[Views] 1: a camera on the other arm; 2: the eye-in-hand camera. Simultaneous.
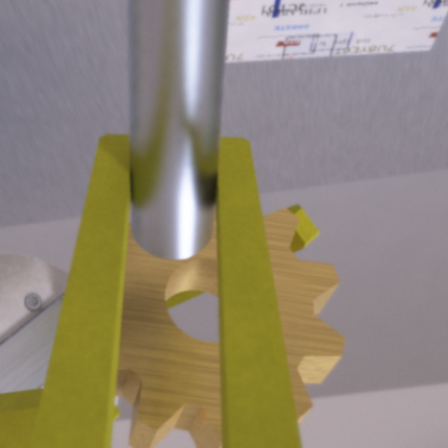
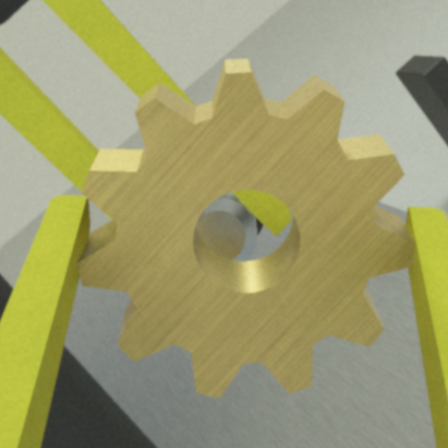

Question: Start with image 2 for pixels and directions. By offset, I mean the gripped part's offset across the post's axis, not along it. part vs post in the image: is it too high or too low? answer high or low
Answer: high
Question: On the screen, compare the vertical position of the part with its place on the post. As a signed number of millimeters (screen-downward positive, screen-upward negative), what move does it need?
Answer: +4.7 mm
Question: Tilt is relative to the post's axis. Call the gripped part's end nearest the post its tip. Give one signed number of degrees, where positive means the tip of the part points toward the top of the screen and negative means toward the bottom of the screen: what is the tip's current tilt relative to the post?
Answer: 13
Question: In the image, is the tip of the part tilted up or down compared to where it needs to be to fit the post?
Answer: up
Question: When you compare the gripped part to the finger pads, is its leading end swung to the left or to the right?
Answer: left
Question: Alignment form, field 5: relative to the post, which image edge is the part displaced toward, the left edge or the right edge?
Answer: Right edge
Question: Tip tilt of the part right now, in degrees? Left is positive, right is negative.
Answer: +2°
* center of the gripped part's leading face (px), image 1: [209, 299]
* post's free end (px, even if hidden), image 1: [172, 233]
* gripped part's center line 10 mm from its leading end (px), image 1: [198, 323]
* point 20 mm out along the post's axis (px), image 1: [170, 310]
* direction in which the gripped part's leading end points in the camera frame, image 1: [0.14, -0.60, -0.79]
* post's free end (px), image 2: [219, 237]
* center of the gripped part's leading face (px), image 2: [244, 214]
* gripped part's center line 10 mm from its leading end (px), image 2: [246, 236]
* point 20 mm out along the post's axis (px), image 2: [215, 250]
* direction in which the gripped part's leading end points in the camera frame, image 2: [-0.05, -0.21, 0.98]
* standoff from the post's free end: 15.7 mm
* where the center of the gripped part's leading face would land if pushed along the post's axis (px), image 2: [244, 207]
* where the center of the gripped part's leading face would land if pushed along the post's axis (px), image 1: [213, 237]
